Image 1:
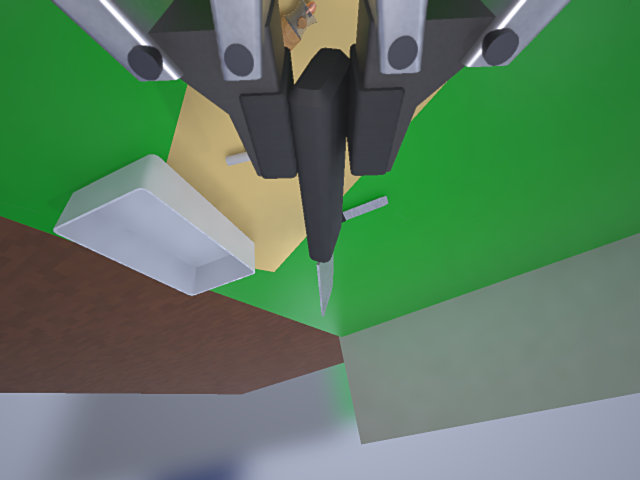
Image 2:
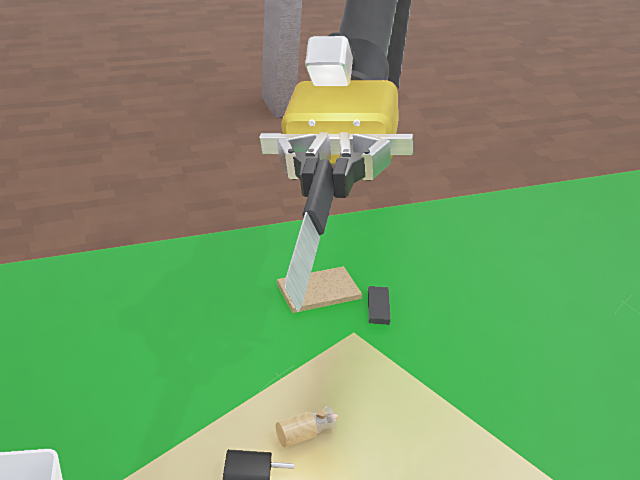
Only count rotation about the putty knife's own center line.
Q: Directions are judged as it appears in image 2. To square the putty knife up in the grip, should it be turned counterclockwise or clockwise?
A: Clockwise
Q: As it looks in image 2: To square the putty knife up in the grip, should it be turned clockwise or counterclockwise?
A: Clockwise
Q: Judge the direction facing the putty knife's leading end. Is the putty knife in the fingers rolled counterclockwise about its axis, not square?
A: Yes
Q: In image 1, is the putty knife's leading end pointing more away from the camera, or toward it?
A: Away
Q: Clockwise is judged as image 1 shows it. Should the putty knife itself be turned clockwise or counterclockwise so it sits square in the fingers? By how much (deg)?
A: Counterclockwise, 18 degrees
